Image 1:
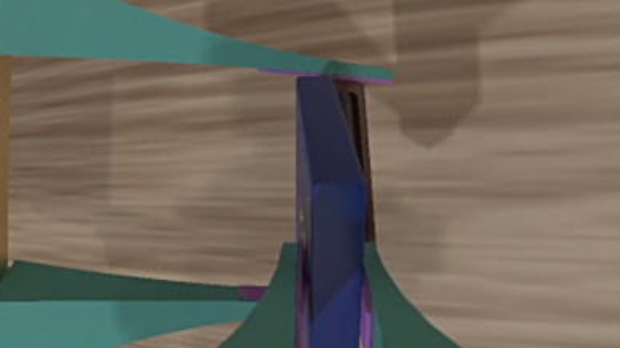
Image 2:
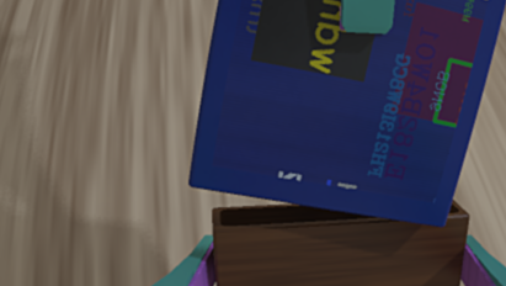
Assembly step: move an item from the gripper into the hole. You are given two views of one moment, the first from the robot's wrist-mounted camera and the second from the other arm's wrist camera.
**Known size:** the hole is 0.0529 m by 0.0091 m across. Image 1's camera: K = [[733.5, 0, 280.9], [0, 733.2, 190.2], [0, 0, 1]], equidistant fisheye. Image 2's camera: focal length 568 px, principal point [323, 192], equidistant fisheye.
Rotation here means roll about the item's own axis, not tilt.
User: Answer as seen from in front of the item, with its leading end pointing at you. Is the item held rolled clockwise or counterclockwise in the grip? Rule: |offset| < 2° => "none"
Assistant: none
